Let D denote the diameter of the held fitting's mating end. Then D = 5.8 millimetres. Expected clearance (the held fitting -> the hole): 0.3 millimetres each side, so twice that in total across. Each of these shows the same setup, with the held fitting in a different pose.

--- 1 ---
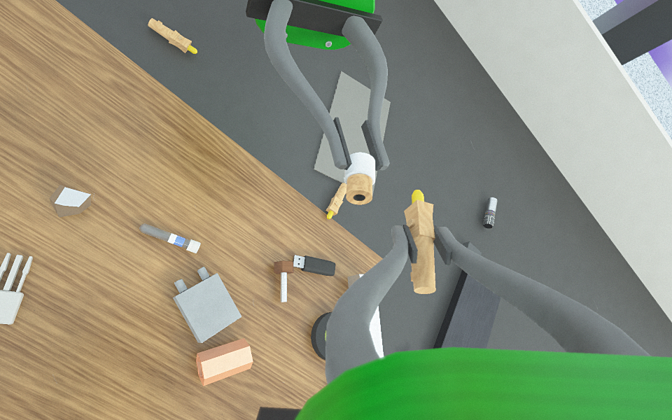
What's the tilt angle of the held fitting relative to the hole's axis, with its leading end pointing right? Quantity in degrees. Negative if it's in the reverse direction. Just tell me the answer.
0
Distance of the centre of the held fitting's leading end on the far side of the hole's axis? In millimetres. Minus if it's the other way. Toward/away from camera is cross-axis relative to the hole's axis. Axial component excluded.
-4.9
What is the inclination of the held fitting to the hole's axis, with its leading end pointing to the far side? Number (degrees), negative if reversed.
0
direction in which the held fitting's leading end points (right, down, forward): [0.05, -0.85, 0.52]

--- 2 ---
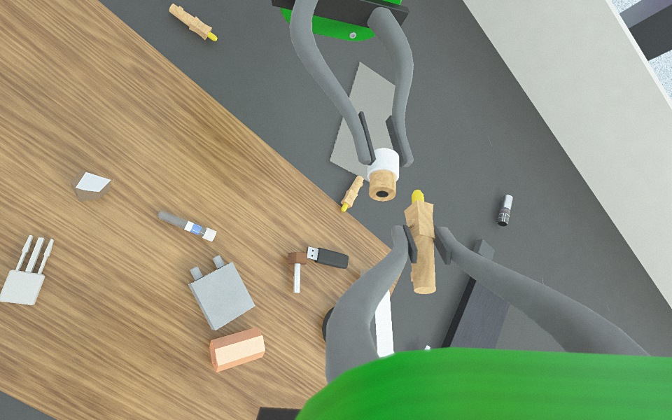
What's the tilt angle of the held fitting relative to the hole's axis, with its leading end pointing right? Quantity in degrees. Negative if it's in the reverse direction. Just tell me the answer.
-3
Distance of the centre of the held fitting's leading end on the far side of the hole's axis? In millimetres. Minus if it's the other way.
-3.8
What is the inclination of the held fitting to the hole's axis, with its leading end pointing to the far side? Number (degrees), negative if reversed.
1
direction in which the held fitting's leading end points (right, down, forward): [0.05, -0.85, 0.52]

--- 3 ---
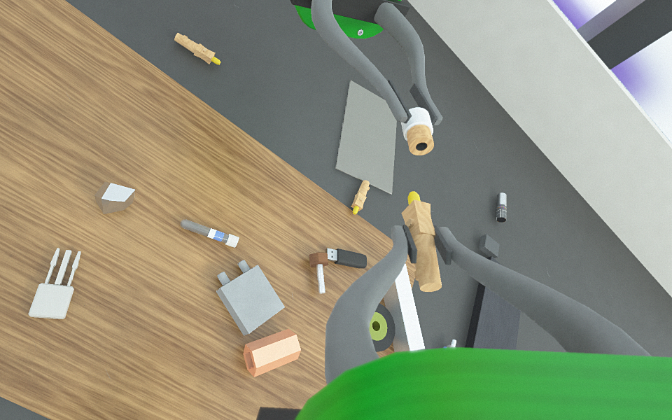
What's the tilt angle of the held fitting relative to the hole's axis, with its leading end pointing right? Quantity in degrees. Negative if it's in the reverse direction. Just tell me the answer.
0
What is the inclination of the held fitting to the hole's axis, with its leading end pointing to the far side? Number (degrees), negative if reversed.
0
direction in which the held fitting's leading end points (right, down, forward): [-0.03, -0.80, 0.60]

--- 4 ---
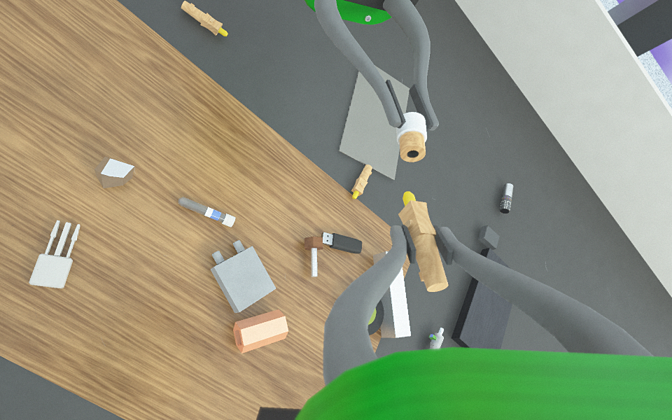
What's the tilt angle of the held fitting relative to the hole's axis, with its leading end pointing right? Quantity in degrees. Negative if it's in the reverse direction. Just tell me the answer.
-12
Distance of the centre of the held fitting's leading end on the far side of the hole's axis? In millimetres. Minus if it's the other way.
-3.5
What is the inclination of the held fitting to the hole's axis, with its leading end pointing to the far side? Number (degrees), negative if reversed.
2
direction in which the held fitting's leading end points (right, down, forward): [-0.14, -0.81, 0.57]

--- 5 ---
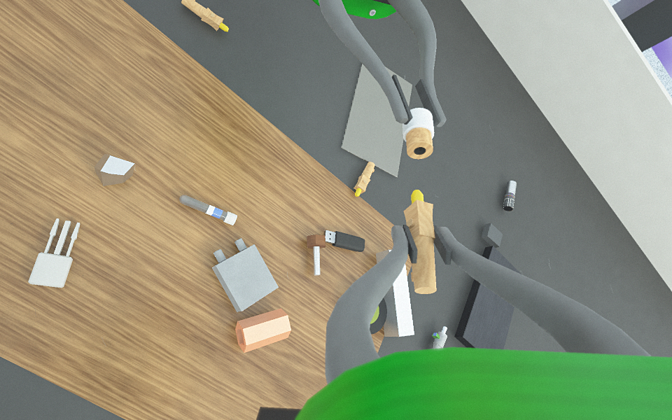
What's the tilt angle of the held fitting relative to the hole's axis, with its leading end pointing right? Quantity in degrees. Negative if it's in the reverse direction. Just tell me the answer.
-1
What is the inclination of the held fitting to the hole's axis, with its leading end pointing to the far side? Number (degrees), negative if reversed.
0
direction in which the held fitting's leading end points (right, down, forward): [0.04, -0.86, 0.52]

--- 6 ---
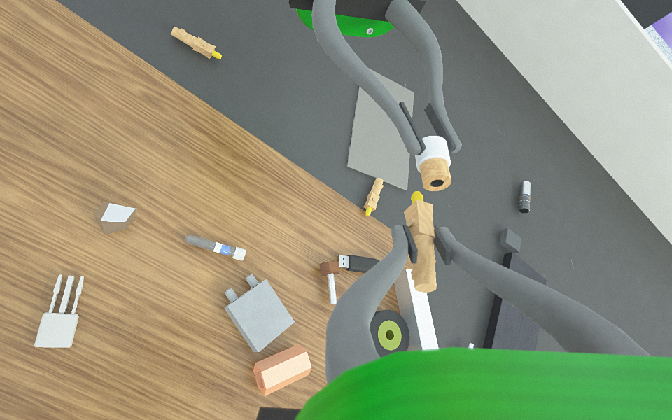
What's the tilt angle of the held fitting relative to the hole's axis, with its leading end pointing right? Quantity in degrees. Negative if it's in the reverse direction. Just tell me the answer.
2
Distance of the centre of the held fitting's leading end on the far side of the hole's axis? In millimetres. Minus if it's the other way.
3.2
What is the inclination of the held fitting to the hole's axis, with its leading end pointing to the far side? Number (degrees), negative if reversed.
5
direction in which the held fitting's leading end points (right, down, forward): [0.05, -0.82, 0.58]
